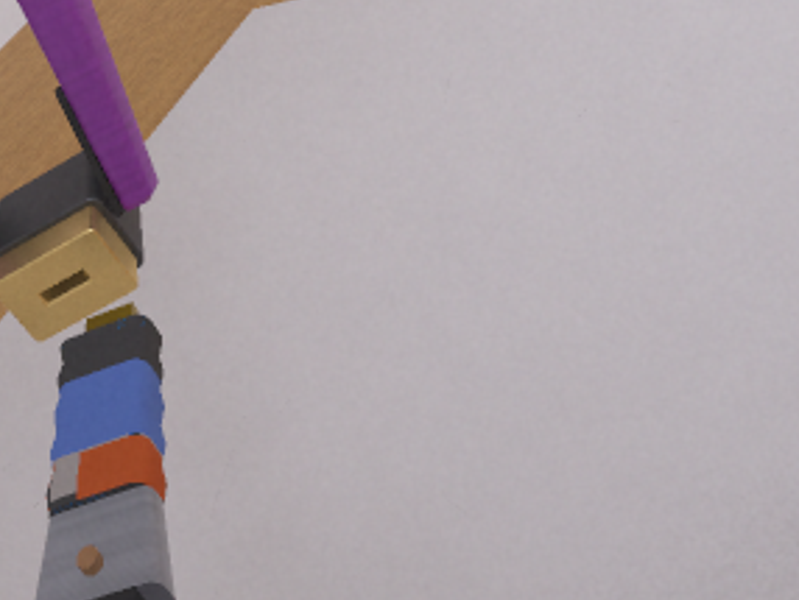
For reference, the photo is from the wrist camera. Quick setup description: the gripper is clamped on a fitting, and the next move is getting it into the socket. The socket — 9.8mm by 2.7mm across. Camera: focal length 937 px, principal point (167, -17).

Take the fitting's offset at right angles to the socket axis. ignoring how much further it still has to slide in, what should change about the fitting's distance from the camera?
make it farther
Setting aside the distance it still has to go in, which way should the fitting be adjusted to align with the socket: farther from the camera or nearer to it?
Farther
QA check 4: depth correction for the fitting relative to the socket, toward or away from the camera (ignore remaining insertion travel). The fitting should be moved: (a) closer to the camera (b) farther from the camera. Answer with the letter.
b
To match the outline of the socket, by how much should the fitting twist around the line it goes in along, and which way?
Anticlockwise, 6.8°.
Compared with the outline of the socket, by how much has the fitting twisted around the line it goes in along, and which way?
Clockwise, 6.8°.
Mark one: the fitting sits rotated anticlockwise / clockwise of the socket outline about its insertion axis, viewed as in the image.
clockwise
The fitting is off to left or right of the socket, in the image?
Right
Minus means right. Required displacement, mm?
8.8 mm
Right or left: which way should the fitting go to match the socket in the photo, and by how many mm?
Left, 8.8 mm
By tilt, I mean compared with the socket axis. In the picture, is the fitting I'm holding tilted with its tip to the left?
No
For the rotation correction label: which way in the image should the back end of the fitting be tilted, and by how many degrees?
Right, 2.2°
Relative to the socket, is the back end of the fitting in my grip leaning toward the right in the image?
No
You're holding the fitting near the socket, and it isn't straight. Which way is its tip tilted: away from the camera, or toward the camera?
toward
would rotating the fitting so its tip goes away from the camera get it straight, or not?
yes
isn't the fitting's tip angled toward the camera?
yes
